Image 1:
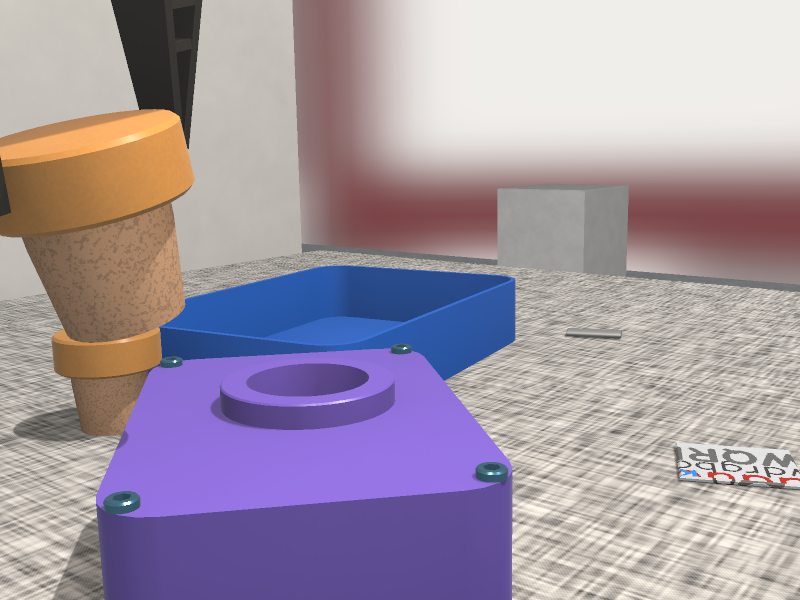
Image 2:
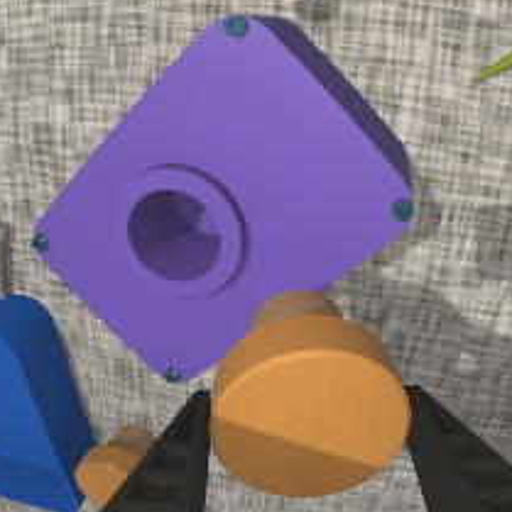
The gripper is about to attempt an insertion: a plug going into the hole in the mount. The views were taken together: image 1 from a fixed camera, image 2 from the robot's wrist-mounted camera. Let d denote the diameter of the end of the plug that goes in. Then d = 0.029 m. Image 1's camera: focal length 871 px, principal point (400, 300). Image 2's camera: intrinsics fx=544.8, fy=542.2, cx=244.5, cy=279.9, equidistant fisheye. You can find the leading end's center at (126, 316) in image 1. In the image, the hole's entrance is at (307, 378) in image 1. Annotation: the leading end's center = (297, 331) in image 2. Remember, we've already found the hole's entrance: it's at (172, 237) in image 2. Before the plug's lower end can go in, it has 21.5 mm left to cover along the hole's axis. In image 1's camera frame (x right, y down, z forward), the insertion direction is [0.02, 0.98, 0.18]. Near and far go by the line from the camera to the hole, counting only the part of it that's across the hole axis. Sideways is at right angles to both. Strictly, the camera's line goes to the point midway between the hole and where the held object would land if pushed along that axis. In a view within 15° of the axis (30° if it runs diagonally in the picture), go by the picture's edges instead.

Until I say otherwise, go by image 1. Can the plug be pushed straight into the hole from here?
No. Swing the plug's rear end 10° right and 10° away from the camera, pivoting on its leading end. Shift the plug 39.1 mm right and 19.0 mm away from the camera. Then push it straight in.

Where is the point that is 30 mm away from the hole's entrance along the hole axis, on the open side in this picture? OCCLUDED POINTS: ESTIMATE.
(303, 256)

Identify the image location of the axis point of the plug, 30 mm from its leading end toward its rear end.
(86, 177)

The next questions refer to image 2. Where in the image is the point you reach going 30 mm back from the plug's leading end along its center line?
(308, 407)

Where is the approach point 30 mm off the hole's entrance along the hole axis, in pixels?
(129, 283)

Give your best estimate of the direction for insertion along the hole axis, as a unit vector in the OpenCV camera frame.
[0.25, -0.45, 0.86]

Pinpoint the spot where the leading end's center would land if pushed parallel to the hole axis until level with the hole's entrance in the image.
(310, 291)

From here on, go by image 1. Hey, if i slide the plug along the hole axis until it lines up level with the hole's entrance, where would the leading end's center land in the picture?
(134, 415)

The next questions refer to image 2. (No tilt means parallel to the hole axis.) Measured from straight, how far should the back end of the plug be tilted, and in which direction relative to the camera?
8°, away from the camera

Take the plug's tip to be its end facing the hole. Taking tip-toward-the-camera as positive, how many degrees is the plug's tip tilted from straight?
-8 degrees
